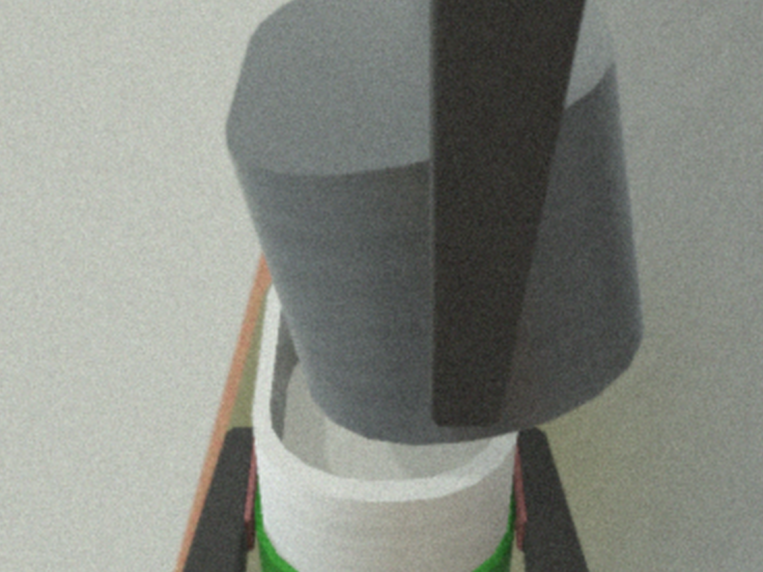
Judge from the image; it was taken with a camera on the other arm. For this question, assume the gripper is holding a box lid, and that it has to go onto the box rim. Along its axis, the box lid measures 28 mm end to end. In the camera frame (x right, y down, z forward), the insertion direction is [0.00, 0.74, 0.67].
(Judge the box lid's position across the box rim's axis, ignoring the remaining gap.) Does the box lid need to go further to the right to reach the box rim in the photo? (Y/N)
N
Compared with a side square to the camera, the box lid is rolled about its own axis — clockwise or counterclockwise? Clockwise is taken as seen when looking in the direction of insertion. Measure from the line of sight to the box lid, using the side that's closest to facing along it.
clockwise
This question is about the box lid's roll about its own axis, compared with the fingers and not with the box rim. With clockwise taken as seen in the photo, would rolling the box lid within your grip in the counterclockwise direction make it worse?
Yes
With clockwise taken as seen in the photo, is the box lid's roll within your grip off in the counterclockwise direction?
Yes
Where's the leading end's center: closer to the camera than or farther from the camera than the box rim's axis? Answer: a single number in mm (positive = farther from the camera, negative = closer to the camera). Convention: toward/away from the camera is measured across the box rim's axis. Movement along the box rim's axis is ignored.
0.0
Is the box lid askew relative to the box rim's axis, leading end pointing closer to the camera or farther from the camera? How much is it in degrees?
closer, 4°
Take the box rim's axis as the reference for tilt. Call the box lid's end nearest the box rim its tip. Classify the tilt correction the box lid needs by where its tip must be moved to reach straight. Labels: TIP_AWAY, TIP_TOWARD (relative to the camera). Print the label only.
TIP_AWAY
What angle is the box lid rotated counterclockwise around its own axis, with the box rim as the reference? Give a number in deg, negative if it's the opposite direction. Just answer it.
0
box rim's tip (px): (385, 351)
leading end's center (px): (466, 287)
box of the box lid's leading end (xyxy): [308, 170, 643, 446]
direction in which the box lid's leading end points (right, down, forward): [0.23, 0.77, 0.60]
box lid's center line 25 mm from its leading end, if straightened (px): (479, 72)
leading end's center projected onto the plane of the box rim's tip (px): (462, 353)
